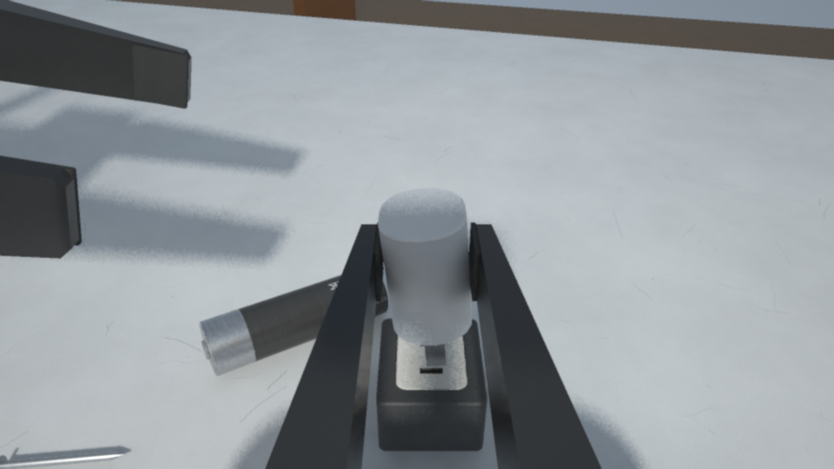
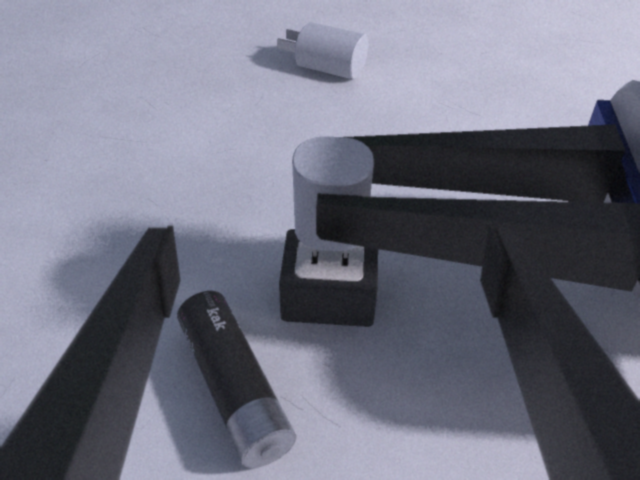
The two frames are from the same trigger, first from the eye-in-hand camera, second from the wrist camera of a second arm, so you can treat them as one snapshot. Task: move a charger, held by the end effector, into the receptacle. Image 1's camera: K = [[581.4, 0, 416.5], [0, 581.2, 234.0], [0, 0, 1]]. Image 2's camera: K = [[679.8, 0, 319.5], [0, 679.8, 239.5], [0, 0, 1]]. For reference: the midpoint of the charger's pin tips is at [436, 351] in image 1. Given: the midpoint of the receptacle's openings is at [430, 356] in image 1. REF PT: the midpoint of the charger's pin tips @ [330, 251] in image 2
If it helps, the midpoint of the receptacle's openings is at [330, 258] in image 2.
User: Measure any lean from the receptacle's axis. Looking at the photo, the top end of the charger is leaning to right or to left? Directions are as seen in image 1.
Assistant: left

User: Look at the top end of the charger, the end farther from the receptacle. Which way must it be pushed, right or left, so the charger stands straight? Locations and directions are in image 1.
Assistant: Right

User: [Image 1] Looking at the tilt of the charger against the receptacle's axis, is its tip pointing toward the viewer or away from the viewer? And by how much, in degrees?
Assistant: 0 degrees
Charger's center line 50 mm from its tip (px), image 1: [422, 222]
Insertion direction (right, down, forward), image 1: [0.00, 0.84, 0.54]
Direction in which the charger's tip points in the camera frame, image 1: [0.09, 0.84, 0.53]
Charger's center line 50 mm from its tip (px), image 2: [332, 165]
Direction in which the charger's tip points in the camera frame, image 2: [0.00, 0.63, 0.77]
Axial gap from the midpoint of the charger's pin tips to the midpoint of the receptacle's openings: 3 mm
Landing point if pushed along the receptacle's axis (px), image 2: [330, 255]
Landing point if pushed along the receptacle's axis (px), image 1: [435, 356]

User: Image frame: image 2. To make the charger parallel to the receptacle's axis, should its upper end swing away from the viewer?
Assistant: Yes

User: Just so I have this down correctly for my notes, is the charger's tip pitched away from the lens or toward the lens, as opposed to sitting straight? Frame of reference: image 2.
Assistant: Away
